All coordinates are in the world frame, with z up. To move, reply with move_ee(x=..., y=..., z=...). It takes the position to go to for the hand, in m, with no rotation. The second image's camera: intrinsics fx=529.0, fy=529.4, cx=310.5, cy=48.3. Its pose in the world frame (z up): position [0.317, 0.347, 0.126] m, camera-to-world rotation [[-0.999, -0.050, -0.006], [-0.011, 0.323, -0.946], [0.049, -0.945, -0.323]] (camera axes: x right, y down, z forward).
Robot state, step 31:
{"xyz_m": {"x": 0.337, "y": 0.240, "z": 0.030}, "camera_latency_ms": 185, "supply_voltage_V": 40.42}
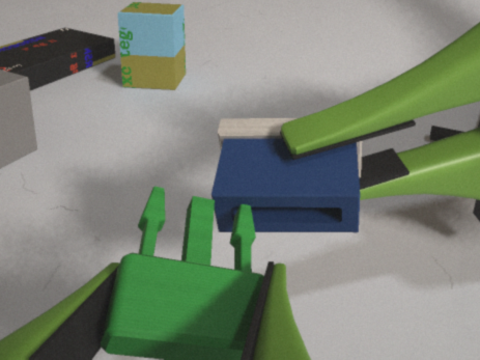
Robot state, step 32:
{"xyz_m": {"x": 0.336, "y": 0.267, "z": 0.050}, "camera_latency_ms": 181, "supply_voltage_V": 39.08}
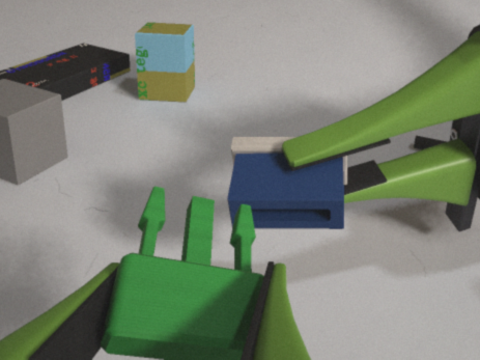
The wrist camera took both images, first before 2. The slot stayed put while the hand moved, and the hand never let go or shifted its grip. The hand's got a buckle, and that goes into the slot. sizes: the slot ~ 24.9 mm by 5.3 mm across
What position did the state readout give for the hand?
{"x": 0.336, "y": 0.267, "z": 0.050}

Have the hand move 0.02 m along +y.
move_ee(x=0.336, y=0.287, z=0.050)

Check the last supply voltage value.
39.08 V
